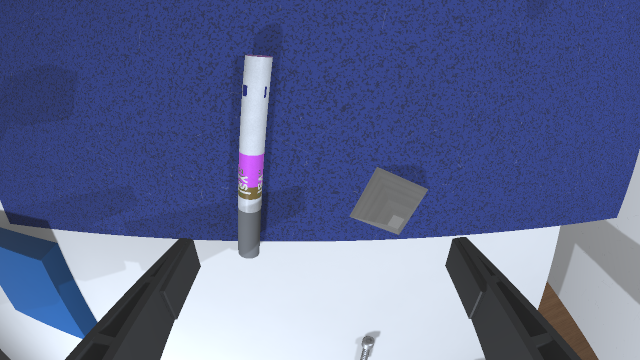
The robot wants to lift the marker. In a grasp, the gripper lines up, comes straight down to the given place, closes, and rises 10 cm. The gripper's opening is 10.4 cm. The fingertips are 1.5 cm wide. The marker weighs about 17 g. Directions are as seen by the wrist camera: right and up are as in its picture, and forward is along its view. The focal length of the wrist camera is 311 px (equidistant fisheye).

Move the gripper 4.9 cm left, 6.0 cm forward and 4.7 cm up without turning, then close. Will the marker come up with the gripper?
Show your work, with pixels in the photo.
Open fingertips: (162, 154) and (327, 150)
Their height above the table: 2.0 cm
Way in: clear.
Between the pads: nothing. They close 0.4 cm short of it.
Answer: No
